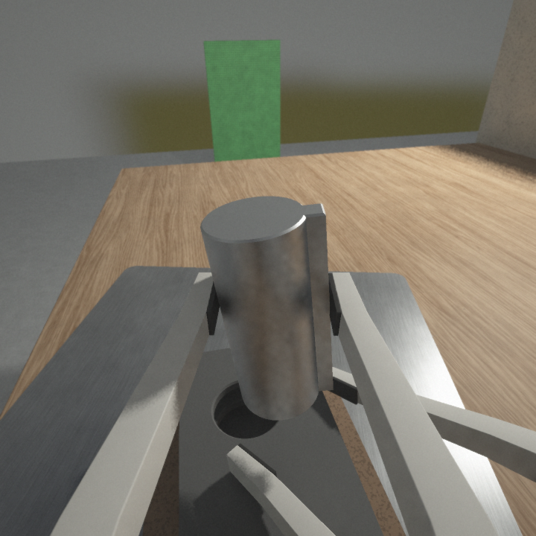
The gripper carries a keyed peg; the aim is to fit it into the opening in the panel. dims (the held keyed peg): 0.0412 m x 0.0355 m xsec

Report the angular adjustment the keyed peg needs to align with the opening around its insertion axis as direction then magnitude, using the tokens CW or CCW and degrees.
CCW 12.7
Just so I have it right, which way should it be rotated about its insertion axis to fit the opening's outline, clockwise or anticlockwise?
Anticlockwise
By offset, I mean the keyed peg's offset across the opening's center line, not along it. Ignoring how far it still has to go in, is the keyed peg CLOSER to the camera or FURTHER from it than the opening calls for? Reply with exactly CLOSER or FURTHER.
CLOSER
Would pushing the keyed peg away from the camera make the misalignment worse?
No
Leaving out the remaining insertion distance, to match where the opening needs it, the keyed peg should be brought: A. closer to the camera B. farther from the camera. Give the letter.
B
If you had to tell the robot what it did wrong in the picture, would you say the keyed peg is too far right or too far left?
I'd say it's too far right.
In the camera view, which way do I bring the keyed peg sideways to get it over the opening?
To the left
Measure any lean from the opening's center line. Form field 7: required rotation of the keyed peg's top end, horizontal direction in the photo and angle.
Right, 6.1°
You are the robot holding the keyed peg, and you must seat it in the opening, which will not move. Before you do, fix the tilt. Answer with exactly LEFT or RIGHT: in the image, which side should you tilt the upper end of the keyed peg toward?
RIGHT
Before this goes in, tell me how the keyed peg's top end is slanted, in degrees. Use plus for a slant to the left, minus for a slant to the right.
+6.1°
